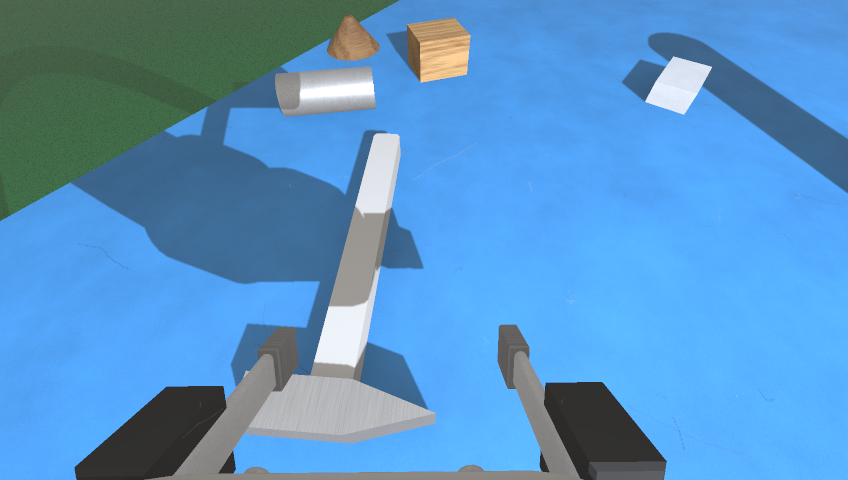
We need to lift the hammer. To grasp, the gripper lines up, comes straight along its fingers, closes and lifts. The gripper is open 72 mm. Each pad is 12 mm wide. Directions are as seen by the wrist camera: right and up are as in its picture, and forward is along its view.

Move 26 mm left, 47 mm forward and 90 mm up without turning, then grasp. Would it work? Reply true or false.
false

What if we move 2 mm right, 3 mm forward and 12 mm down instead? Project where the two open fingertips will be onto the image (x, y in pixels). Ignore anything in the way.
[306, 375] and [502, 373]

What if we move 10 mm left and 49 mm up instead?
[270, 208] and [471, 206]

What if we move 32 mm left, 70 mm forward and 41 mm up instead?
[285, 234] and [414, 232]

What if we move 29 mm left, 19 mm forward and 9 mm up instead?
[244, 310] and [418, 308]

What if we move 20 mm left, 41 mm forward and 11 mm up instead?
[286, 296] and [438, 294]

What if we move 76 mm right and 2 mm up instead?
[509, 339] and [709, 337]
